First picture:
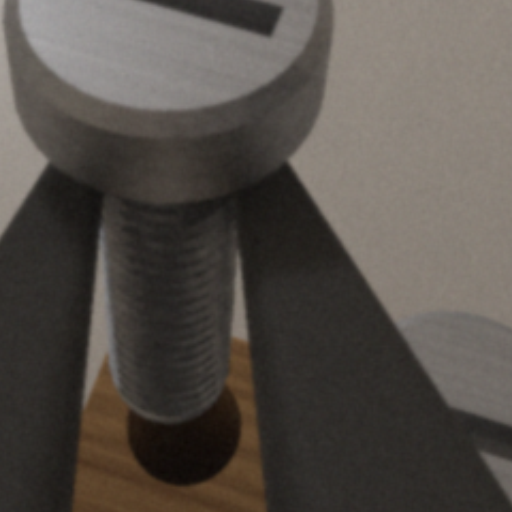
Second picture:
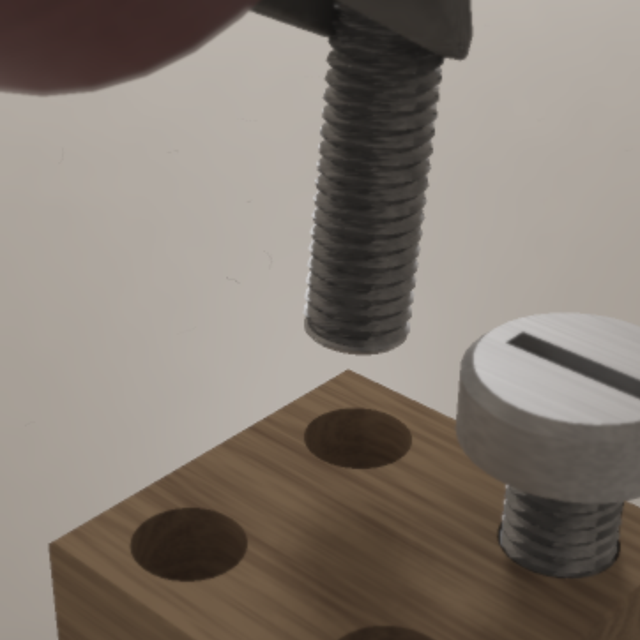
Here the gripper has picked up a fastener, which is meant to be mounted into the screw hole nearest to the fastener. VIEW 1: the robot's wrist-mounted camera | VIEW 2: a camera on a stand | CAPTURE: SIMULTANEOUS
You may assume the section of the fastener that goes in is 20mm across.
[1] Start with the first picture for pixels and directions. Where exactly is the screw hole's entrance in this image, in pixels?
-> (183, 424)
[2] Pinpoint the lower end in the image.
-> (169, 366)
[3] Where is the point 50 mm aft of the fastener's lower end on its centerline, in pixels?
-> (169, 187)
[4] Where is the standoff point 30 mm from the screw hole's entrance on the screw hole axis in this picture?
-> (176, 351)
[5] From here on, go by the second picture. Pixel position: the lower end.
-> (355, 330)
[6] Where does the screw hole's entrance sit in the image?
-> (357, 437)
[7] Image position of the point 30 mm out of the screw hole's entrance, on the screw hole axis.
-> (362, 302)
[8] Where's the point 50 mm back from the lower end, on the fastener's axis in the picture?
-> (383, 70)
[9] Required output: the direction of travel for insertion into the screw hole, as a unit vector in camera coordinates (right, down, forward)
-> [0.05, 0.84, 0.54]
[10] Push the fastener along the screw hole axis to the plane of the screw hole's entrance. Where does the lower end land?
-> (351, 434)
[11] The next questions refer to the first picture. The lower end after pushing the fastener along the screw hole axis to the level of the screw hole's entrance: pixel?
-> (176, 421)
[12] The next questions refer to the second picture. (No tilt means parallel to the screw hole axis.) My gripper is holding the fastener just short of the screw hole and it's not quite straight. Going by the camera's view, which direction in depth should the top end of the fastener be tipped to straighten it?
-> Toward the camera
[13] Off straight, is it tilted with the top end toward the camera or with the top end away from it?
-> Top away
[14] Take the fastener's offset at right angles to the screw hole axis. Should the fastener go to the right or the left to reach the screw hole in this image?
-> The right
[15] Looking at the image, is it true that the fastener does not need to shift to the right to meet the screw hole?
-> No
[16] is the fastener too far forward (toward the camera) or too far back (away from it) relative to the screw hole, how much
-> too far back, 1 mm
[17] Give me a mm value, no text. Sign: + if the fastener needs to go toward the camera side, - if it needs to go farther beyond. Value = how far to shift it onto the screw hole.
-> 1
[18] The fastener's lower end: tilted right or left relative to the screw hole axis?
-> Left
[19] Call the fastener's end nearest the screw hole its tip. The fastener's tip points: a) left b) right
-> a
